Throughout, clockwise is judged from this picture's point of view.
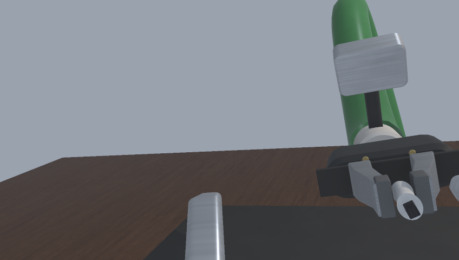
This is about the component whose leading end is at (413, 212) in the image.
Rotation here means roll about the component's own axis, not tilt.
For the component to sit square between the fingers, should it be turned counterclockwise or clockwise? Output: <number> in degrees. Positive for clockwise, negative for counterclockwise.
19

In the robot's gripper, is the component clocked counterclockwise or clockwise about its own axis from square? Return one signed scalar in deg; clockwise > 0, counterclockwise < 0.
-19
